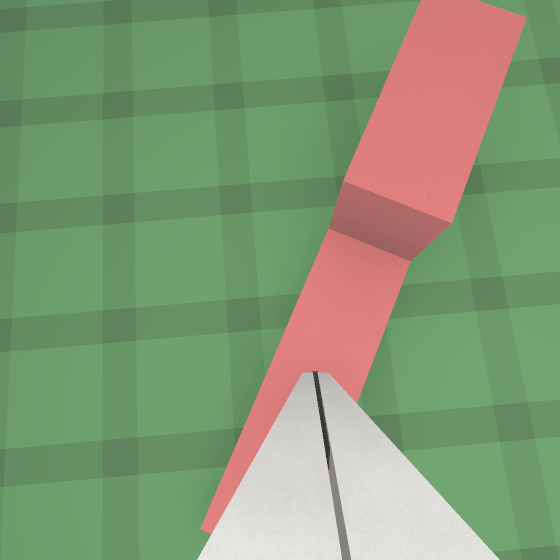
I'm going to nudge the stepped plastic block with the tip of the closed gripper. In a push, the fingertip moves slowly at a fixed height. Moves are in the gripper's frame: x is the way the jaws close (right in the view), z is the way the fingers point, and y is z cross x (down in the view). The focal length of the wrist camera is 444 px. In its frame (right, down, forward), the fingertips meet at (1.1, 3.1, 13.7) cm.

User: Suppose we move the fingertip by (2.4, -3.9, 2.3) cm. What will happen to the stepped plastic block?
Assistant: It slides along with almost no turn.
